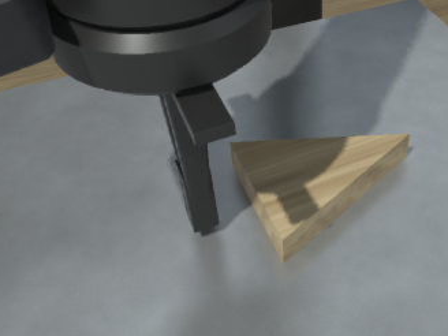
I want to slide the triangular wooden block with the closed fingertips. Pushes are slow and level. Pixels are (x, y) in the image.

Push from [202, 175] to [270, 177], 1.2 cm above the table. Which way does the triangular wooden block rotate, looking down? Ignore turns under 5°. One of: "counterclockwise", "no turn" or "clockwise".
no turn
